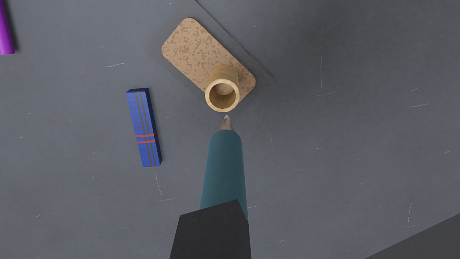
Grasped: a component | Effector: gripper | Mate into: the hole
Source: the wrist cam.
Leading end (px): (226, 115)
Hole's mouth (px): (222, 96)
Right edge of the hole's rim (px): (235, 97)
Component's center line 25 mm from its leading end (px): (226, 133)
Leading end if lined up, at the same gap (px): (221, 111)
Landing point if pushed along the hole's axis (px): (227, 99)
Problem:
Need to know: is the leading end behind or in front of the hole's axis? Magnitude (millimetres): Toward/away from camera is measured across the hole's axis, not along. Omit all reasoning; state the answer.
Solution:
Behind, 2.6 mm
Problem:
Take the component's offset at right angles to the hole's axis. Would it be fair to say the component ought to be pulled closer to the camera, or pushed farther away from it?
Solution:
pulled
